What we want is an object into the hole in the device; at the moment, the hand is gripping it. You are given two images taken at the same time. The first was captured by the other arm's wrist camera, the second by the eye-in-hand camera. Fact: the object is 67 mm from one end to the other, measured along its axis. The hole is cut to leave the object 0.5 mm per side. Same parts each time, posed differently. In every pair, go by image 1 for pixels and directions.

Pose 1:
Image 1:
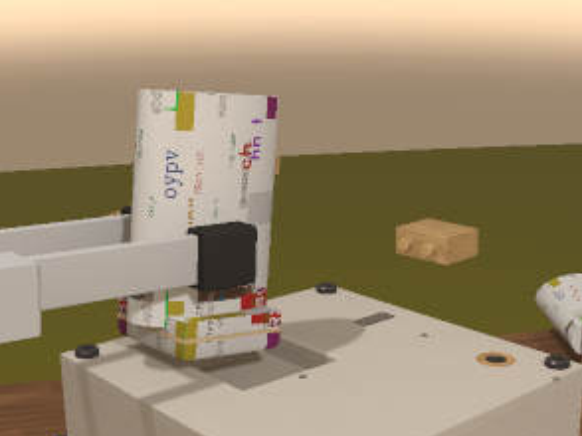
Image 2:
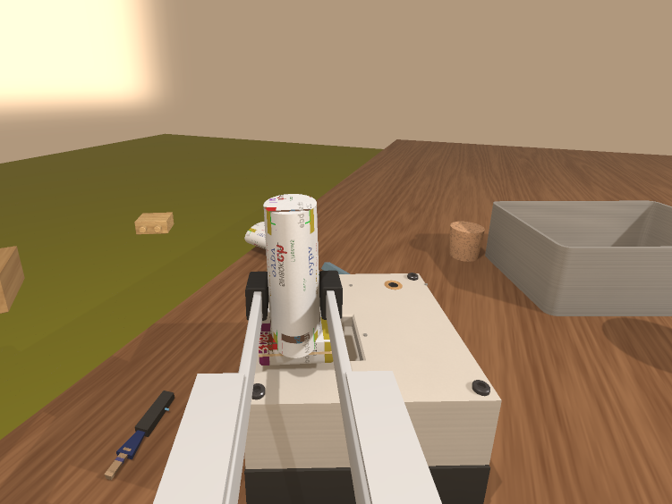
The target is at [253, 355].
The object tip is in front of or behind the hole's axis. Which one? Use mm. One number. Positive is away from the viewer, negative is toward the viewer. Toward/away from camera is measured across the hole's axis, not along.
5.9
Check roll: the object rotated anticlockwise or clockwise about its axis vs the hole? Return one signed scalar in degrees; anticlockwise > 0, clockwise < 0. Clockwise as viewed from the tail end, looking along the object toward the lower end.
0.0
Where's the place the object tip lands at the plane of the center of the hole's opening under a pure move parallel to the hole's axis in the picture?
[197, 349]

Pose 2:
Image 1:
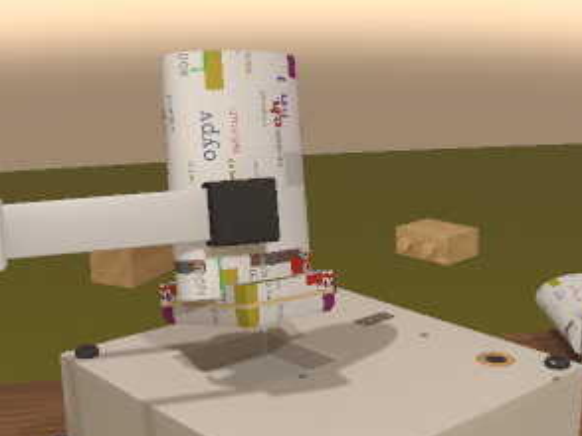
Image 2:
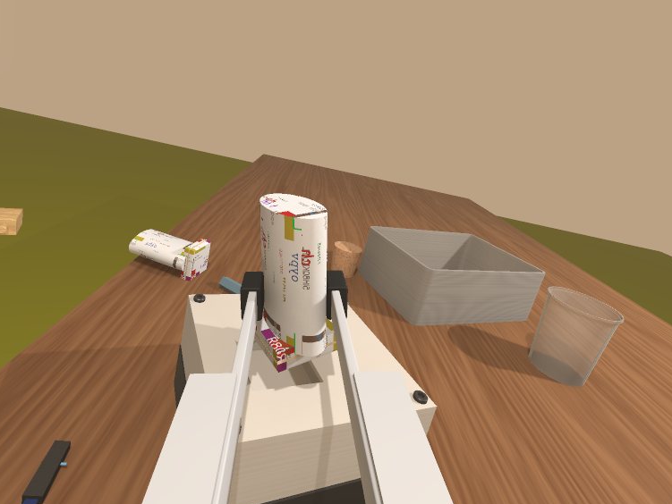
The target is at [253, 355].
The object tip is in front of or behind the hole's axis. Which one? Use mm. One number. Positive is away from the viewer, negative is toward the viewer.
-5.7
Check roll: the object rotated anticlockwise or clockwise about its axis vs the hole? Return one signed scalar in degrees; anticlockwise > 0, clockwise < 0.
6.7
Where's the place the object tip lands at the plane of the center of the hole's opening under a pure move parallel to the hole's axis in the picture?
[250, 363]

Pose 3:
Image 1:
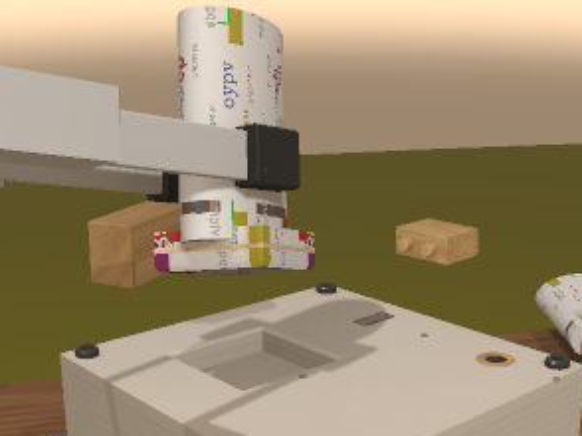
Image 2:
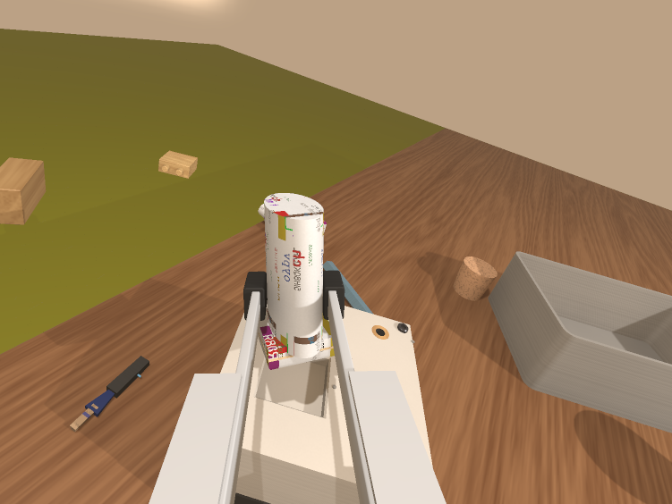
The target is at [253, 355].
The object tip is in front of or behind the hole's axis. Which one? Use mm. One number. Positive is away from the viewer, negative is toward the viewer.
4.3
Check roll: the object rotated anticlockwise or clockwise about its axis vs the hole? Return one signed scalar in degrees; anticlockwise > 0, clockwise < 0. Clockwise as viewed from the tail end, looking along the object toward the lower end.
25.0
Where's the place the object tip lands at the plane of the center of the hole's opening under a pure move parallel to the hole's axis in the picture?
[238, 350]

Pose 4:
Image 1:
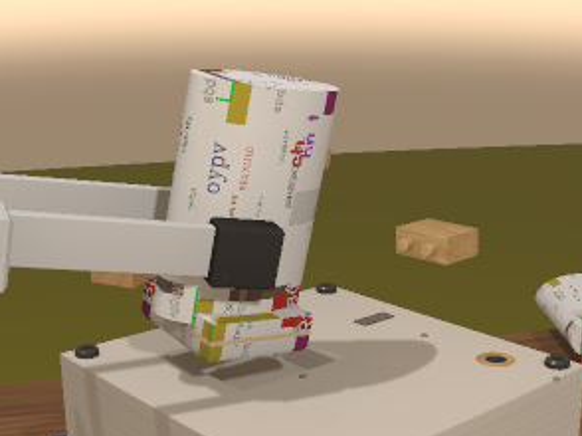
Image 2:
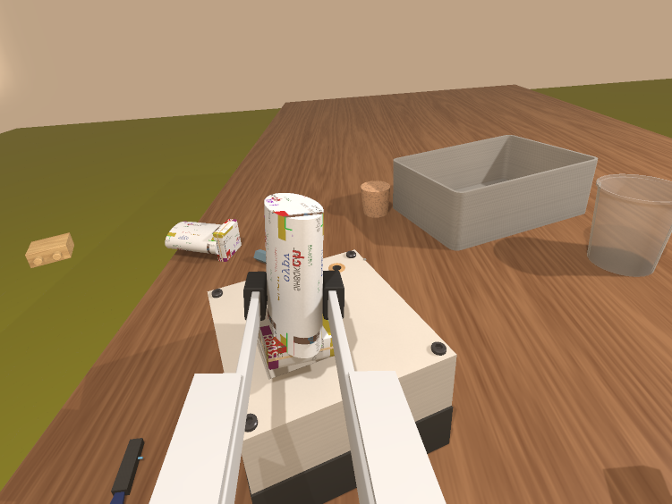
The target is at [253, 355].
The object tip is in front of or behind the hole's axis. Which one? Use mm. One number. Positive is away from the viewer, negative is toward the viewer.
-4.3
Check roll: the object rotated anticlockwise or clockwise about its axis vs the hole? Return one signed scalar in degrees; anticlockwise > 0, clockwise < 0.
-1.9
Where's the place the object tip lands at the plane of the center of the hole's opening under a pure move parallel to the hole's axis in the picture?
[223, 362]

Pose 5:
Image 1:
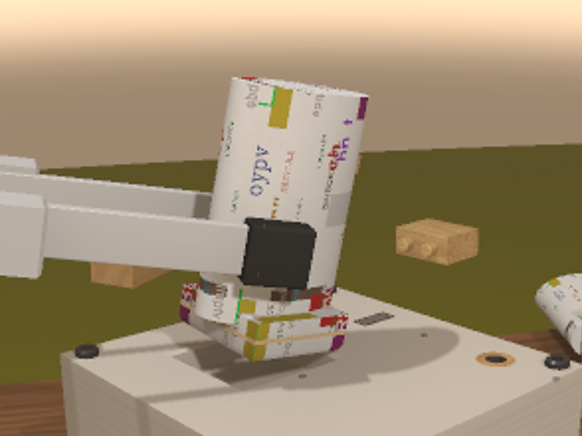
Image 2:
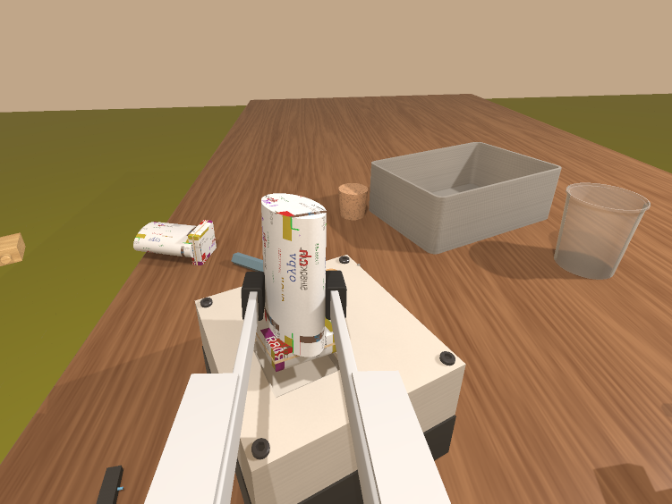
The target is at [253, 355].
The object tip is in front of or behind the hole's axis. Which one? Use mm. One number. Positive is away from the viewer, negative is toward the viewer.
1.3
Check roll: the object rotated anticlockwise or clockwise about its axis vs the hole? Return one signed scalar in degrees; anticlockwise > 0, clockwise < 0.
0.7
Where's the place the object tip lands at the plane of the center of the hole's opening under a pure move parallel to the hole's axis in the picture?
[260, 354]

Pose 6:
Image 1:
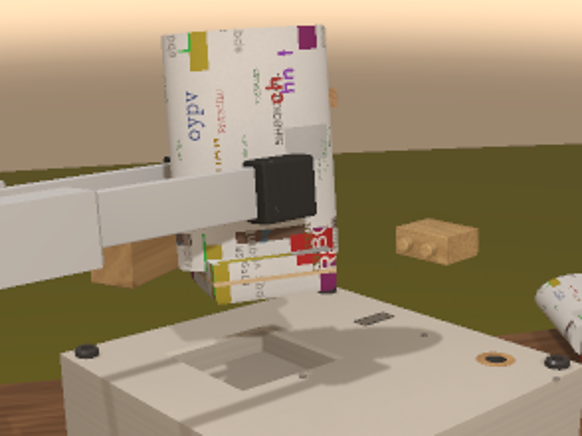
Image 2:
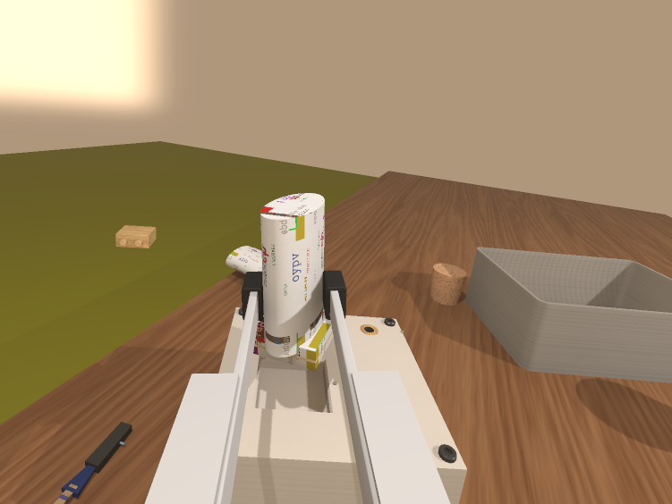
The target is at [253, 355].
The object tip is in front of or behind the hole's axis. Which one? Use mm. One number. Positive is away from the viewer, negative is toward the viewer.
2.3
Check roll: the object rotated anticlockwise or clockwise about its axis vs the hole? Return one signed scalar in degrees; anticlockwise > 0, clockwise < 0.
-24.0
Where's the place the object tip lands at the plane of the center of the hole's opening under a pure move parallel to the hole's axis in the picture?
[262, 352]
